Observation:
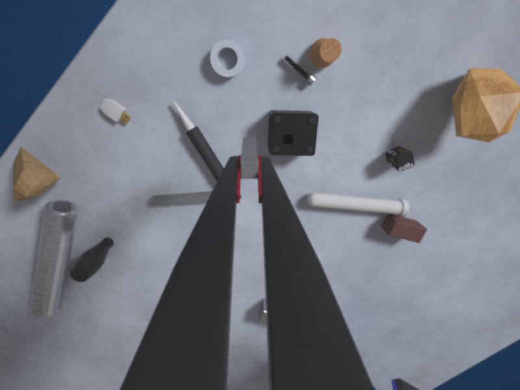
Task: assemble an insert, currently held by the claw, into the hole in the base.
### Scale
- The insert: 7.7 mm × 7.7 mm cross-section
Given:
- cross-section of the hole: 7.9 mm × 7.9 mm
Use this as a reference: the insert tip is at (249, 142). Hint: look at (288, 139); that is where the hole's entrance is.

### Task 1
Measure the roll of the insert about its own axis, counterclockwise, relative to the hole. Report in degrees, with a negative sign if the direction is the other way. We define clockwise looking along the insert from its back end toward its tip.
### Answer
1
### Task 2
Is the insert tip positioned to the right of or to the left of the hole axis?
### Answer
Left
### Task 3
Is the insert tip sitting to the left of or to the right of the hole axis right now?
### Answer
Left
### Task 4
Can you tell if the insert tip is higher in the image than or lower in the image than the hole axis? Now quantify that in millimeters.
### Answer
Higher, 9.4 mm
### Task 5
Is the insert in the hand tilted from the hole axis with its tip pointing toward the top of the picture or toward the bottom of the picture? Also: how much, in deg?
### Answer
0°
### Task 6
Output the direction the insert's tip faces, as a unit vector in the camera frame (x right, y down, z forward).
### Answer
[-0.03, -0.37, 0.93]
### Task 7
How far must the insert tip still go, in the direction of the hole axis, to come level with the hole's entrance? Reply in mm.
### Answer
Unclear when looking along the axis: about 42 to 68 mm. A look from the side would settle it.
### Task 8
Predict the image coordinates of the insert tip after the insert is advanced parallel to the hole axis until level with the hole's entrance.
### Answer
(249, 128)
